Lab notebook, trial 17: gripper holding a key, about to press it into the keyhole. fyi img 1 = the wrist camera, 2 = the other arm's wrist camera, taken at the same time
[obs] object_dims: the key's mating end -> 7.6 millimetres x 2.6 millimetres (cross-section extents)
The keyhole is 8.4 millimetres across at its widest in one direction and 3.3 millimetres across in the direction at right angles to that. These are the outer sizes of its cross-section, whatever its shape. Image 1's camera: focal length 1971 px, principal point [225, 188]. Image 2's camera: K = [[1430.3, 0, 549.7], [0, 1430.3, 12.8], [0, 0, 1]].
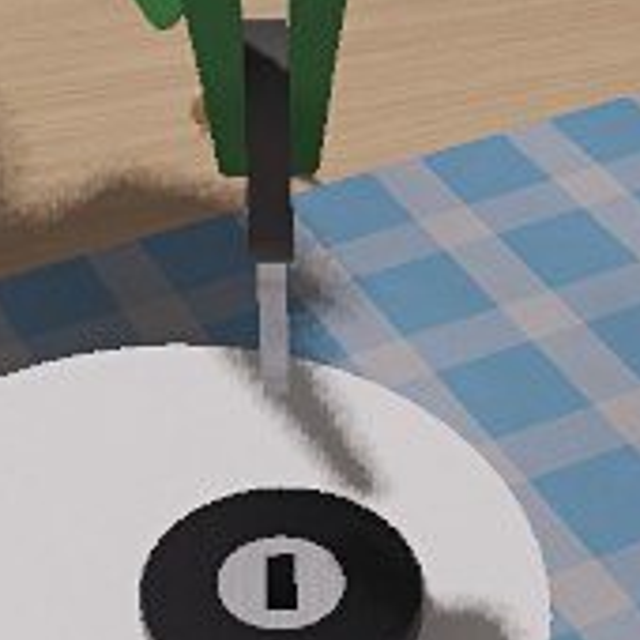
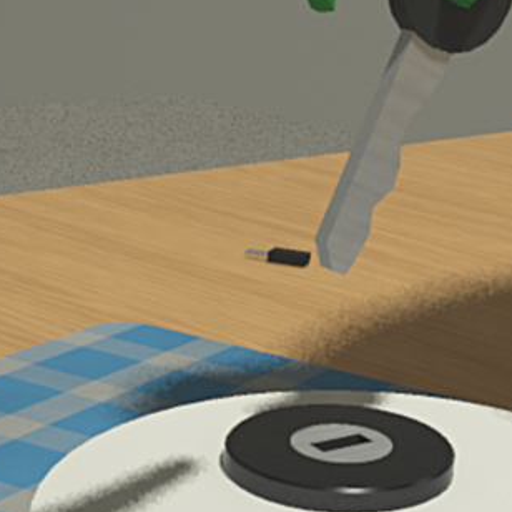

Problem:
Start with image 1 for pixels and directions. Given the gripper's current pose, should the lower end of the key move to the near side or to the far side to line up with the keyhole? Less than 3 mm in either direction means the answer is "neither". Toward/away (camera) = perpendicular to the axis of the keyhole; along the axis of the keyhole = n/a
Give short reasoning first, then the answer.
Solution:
Image 1: leading end at [275, 383], keyhole at [280, 582]
Image 2: leading end at [332, 270], keyhole at [341, 443]
Let g be the gap along the axis, d the offset away from image 1's camera, and s the offset to the right in image 1
s ≈ 0.1 mm
In image 1 it looks 20.1 mm out along the axis: 0.7 g + 0.71 d = 20.1
In image 2 it looks 21.5 mm out along the axis: 0.93 g - 0.22 d + 0.28 s = 21.5
Solving: g = 24.2 mm, d = 4.5 mm
Answer: Near side
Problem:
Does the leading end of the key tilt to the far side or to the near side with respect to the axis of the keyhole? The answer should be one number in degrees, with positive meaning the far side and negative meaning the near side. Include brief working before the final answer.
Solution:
If it were straight, the key would be seen about 50° from end-on
It's seen about 29° from end-on
Its top leans 50 - 29 = 21° to the near side, so its leading end points to the far side
Answer: 21
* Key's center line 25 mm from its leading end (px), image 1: [271, 252]
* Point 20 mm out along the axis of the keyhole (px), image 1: [276, 442]
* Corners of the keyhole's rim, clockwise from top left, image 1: [265, 554], [295, 554], [297, 610], [265, 611]
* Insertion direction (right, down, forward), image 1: [0.04, 0.83, 0.56]
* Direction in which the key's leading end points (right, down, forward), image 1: [0.03, 0.56, 0.82]
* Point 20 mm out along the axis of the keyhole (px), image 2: [356, 297]
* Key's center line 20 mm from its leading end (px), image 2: [390, 129]
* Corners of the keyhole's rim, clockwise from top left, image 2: [308, 444], [359, 433], [373, 441], [323, 452]
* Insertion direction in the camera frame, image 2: [-0.11, 0.99, 0.06]
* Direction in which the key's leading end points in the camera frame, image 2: [-0.36, 0.91, -0.20]
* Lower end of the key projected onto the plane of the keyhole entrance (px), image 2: [314, 448]
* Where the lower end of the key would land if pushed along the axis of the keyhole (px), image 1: [280, 552]
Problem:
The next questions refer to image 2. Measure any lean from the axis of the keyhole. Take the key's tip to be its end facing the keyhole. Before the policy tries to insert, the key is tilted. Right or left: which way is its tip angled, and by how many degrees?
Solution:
Left, 17 degrees
